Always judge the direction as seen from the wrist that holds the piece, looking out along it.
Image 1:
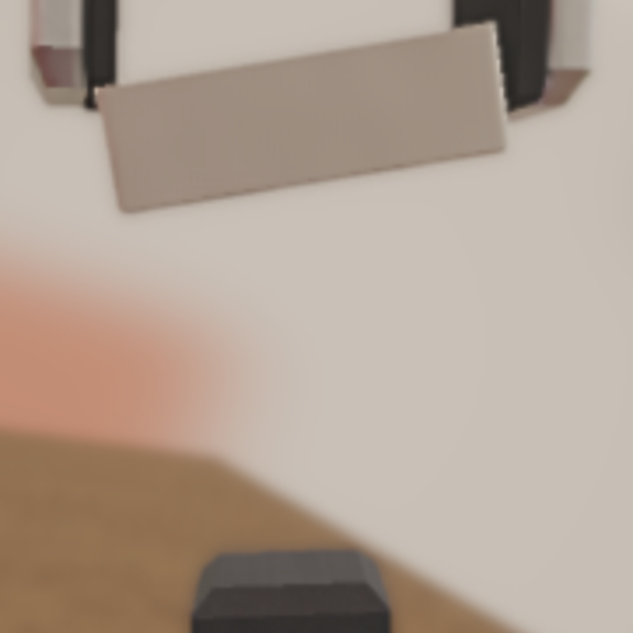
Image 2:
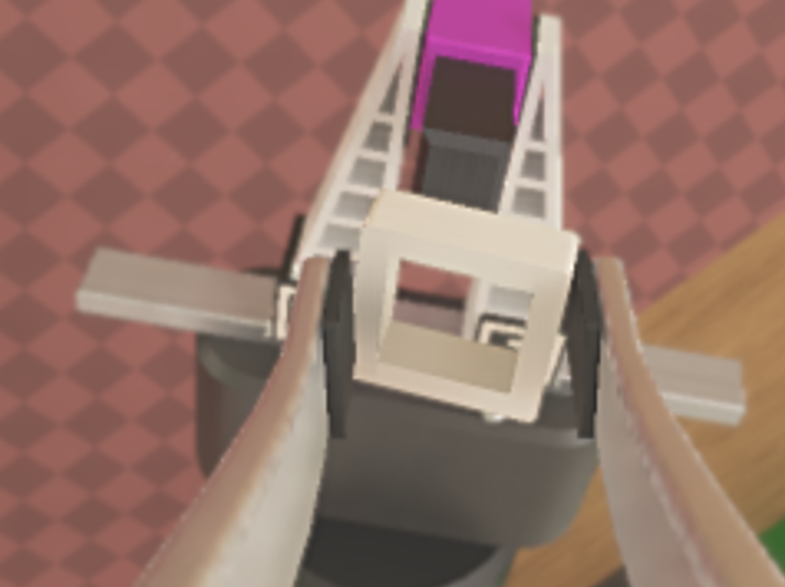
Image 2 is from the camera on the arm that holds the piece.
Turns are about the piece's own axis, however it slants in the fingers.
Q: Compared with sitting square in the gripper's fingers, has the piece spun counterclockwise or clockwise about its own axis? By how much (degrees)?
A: clockwise, 8 deg
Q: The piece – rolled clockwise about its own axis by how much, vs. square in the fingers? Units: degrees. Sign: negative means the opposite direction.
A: 8
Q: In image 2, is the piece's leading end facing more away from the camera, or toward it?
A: away
